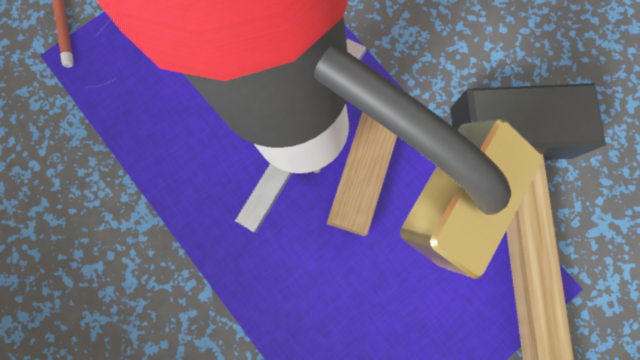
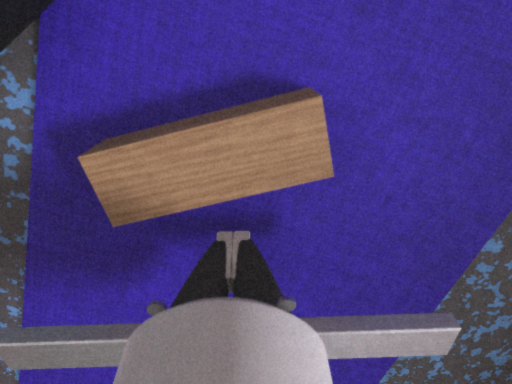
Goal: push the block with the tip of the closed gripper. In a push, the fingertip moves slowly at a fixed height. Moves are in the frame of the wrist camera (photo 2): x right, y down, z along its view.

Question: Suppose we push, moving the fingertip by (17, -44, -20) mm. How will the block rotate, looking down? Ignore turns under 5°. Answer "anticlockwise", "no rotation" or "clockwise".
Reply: anticlockwise
